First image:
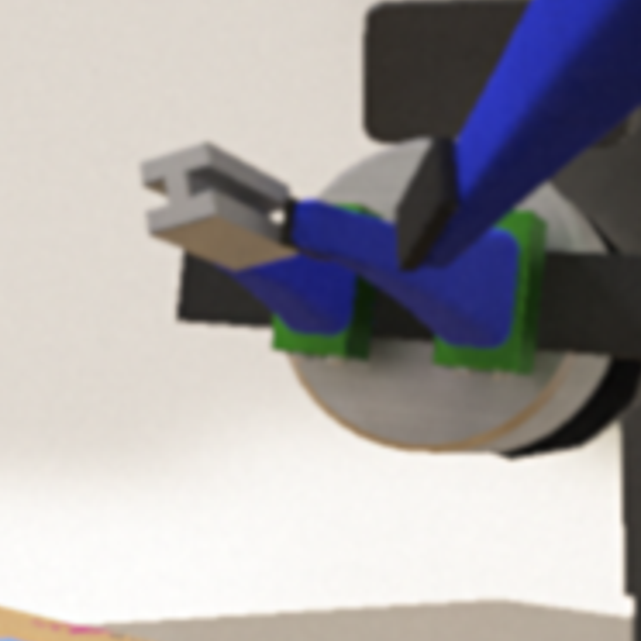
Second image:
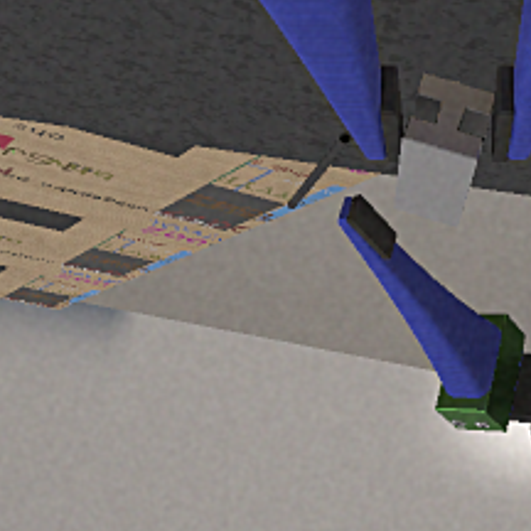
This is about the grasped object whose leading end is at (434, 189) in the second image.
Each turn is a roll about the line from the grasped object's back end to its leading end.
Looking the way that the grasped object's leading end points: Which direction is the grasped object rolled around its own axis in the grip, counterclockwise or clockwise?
Clockwise
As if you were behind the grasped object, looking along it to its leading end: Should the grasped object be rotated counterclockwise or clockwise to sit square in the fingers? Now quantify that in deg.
Counterclockwise, 16°
